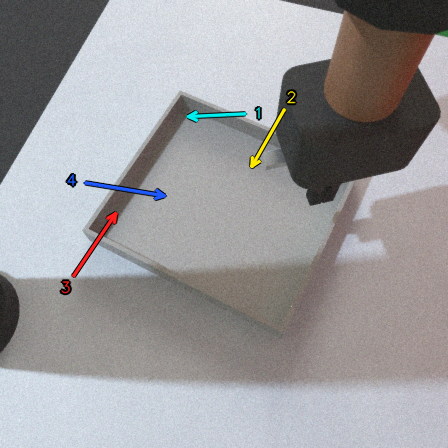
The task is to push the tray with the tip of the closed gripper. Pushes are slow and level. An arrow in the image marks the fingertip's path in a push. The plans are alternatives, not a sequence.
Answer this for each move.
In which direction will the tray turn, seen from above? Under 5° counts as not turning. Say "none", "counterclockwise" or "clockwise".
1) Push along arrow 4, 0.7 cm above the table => none
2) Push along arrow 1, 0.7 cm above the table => counterclockwise
